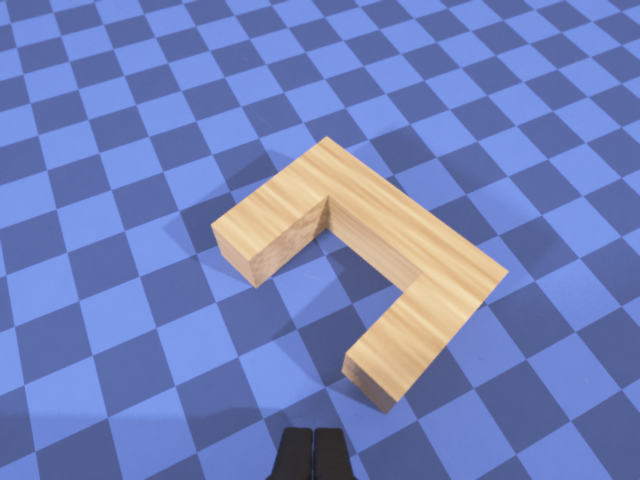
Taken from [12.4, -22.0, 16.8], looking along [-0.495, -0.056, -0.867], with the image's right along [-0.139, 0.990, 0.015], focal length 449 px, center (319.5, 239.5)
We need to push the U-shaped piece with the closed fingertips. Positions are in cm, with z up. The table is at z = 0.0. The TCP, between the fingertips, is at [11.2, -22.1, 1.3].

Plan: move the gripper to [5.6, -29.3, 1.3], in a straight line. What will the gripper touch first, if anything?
Nothing
